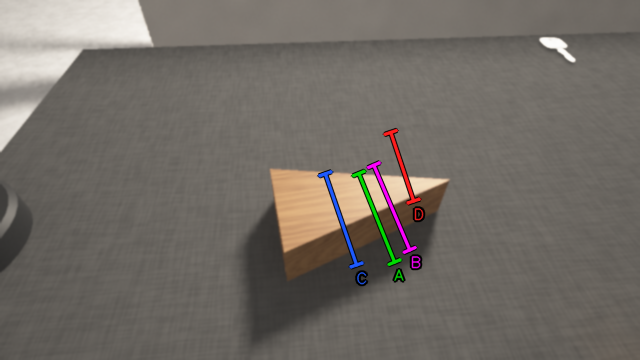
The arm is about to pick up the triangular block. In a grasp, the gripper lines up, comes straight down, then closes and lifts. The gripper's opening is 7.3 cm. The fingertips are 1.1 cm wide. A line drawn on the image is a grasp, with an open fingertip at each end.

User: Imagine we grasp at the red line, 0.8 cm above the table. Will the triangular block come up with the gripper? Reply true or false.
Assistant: false
